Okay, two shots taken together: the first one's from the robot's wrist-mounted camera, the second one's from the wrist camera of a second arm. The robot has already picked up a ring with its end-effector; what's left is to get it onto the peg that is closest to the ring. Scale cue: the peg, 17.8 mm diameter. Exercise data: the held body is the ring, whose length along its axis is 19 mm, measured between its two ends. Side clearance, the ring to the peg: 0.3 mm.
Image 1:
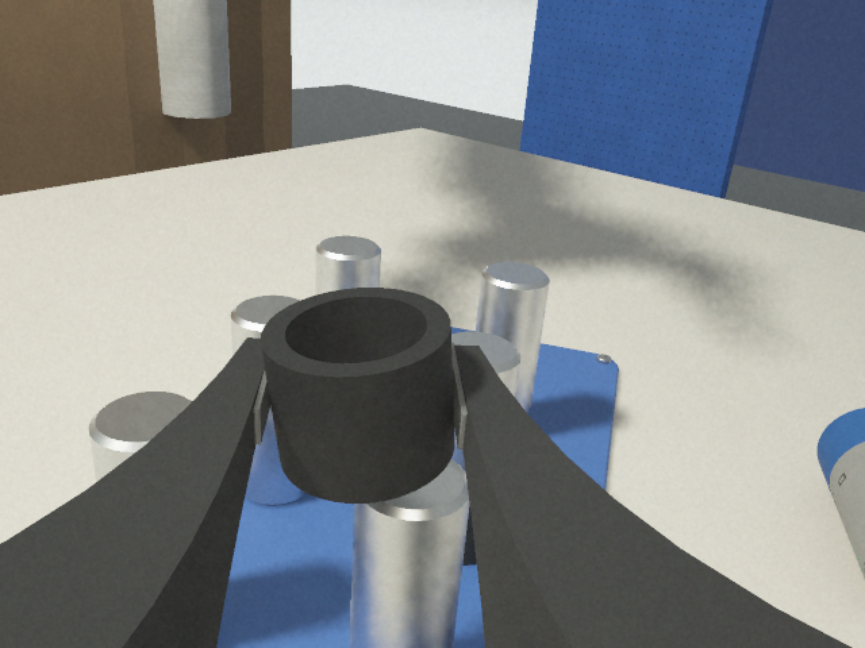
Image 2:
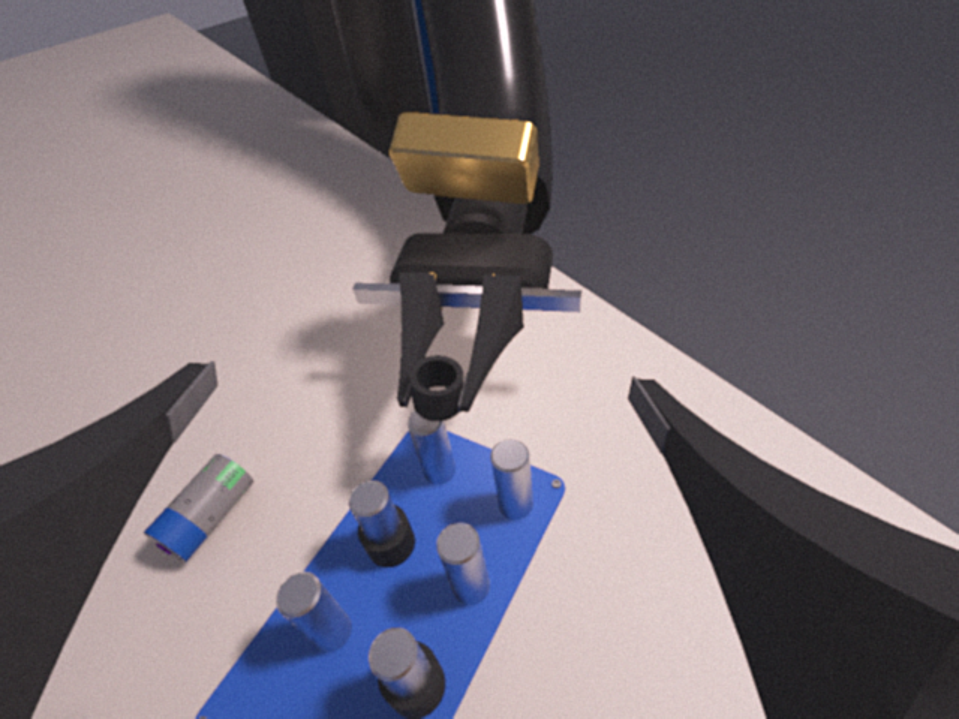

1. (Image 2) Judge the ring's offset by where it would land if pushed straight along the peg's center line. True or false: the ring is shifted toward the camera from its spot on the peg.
False
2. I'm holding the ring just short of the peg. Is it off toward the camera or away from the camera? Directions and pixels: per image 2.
It's off away from the camera.
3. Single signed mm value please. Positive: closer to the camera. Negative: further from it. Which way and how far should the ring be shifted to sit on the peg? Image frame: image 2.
1.3
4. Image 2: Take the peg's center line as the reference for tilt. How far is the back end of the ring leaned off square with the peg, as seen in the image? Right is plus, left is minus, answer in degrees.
7°
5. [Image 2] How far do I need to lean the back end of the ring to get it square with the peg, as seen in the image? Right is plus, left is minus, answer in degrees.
-7°
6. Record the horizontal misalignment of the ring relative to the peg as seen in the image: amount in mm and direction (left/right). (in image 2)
8.6 mm right
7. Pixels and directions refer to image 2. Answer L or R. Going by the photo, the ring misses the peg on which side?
R
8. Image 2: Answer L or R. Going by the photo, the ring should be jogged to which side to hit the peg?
L
